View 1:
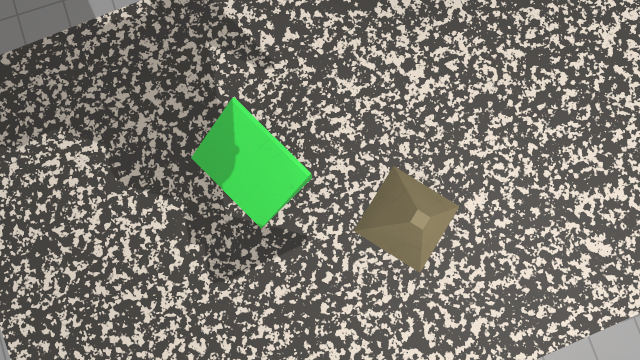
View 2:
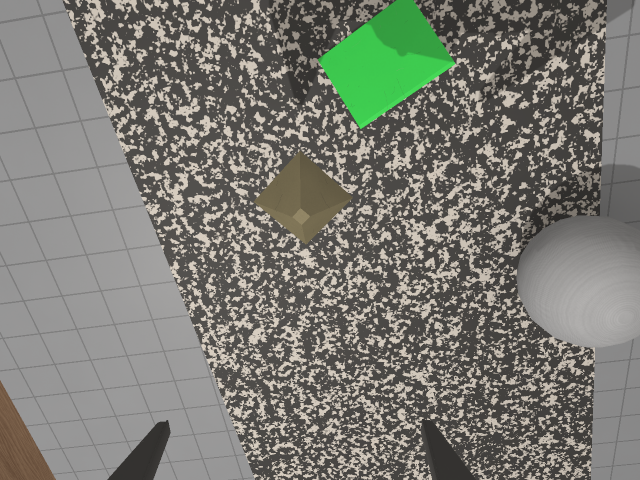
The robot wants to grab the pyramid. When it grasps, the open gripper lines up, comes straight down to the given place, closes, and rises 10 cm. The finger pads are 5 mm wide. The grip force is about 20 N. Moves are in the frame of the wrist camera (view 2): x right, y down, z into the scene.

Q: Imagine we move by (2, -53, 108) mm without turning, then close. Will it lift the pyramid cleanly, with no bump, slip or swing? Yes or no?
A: No

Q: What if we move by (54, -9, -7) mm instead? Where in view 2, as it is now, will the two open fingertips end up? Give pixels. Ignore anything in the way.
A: (345, 404) and (611, 403)

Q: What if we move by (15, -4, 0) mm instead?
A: (219, 414) and (471, 412)

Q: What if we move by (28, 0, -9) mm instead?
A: (255, 438) and (524, 436)

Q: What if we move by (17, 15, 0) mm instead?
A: (225, 475) and (477, 474)
